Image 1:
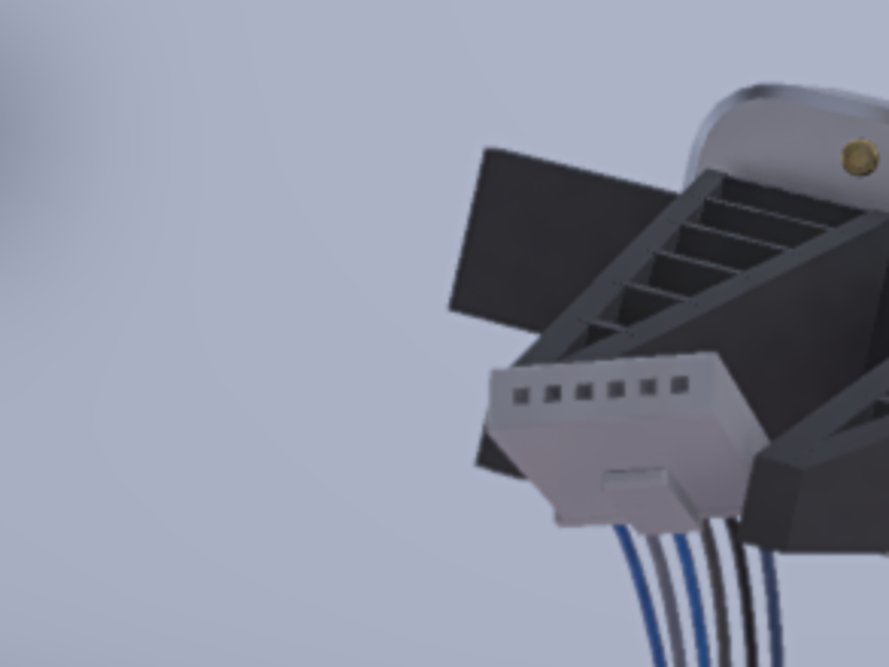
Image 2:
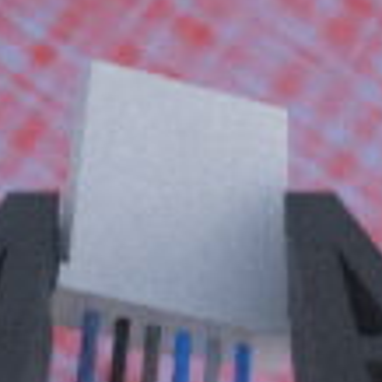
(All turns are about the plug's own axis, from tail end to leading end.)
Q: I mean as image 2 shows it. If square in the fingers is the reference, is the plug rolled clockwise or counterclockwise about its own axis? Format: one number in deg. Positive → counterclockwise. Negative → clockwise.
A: -18
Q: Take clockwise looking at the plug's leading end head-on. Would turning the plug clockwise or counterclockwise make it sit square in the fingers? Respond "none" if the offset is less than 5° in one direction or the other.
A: Clockwise
